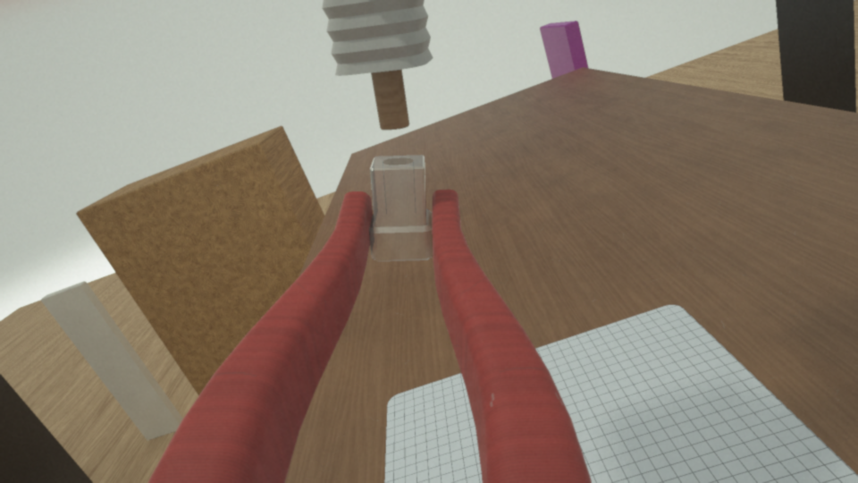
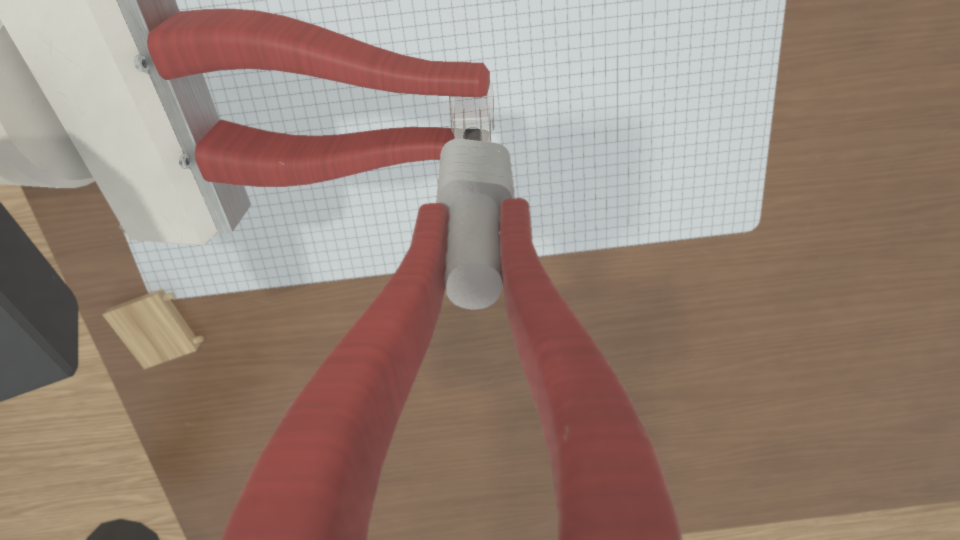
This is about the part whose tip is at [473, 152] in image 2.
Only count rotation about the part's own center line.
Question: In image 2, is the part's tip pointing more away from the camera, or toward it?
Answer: away
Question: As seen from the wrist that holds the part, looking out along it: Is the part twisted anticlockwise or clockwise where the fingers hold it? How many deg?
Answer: clockwise, 12°
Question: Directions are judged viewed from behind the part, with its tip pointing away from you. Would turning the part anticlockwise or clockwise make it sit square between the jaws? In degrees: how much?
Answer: anticlockwise, 12°
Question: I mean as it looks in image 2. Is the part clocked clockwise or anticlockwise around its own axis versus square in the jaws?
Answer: clockwise
